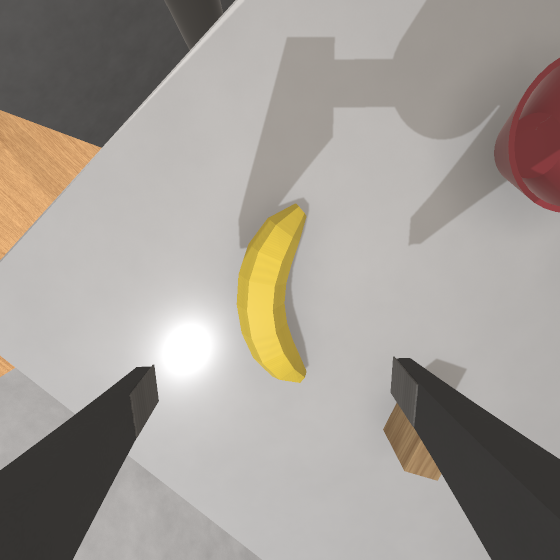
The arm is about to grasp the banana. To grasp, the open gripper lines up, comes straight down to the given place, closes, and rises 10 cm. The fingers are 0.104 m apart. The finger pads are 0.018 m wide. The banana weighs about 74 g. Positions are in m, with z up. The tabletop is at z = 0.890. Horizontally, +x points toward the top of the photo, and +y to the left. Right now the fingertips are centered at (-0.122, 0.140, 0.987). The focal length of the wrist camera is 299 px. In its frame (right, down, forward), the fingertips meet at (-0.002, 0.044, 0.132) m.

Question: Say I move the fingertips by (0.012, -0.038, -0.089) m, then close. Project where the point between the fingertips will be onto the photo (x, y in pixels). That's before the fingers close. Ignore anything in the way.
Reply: (325, 296)

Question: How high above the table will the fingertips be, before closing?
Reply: 0.008 m

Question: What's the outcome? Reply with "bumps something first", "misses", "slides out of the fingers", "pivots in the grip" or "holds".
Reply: bumps something first
